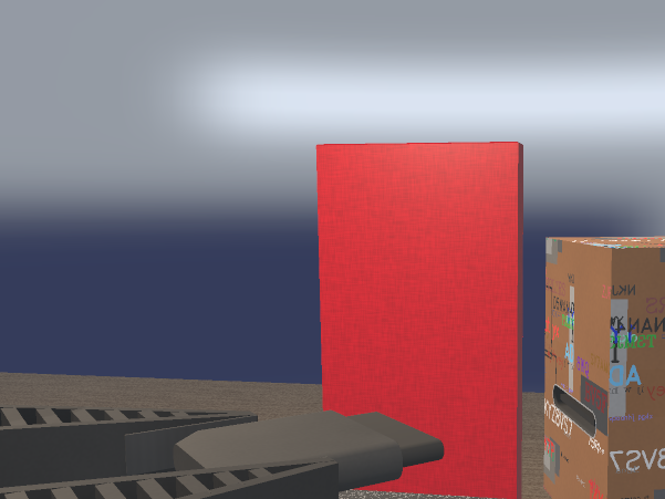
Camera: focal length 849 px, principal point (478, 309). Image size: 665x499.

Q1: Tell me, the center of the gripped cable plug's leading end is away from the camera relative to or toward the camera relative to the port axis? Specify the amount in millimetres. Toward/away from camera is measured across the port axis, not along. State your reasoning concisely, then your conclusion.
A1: Tip at (407, 434), port at (572, 409)
Gap along the axis ≈ 37.8 mm
Pushed straight in, it lands at (561, 425)
Its miss has a component of 12.9 px away from the camera
Scale that way ≈ 1.19 px/mm
Offset = 12.9 / 1.19 = 10.8 mm
Final answer: 10.8 mm away

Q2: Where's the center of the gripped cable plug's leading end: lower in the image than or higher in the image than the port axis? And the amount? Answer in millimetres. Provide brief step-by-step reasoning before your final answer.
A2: Tip at (407, 434), port at (572, 409)
Gap along the axis ≈ 37.8 mm
Pushed straight in, it lands at (561, 425)
Its miss has a component of 16.0 px down in the image
Scale that way ≈ 4.22 px/mm
Offset = 16.0 / 4.22 = 3.8 mm
Final answer: 3.8 mm lower

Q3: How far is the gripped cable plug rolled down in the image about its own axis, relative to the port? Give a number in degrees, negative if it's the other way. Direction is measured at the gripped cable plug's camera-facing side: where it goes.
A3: 1

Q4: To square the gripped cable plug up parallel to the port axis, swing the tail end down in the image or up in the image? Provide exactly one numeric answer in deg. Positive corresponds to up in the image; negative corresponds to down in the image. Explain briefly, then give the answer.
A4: Tip at (407, 434)
30 mm back along its center line: (287, 456)
If it were straight, that would be at (277, 441)
The difference has a component of 14.6 px down in the image
At about 4.53 px/mm, that's 14.6 / 4.53 = 3.2 mm
Its tail end leans asin(3.2 / 30) = 6° that way, so its tip points up in the image
Final answer: 6

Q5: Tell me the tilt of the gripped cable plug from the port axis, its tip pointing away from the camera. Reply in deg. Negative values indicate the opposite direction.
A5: 24

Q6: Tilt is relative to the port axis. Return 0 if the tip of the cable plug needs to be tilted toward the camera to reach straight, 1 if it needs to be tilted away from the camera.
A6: 0
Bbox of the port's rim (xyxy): [553, 383, 595, 439]
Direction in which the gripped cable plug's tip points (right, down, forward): [0.81, -0.07, 0.58]
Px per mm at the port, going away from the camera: 1.3
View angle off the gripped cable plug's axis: 60 deg
